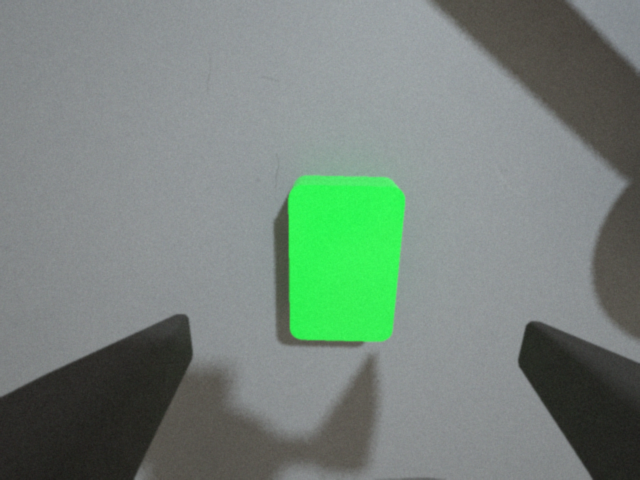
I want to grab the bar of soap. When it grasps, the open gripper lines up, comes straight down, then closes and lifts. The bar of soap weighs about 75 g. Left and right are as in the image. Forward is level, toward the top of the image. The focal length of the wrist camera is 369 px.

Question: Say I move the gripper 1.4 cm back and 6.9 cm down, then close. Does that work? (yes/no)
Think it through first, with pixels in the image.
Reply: Open fingertips: (241, 279) and (447, 283)
Their height above the table: 1.5 cm
Way in: clear.
The fingers overlap it by 0.8 cm from their tips.
Width at the pads: 5.0 cm
Once gripped, the pads press on it head-on.
Weight: about 75 g
Center of mass: (342, 259), 1.0 cm horizontally from the middle of where it's gripped
The pads can hold that.
Answer: yes
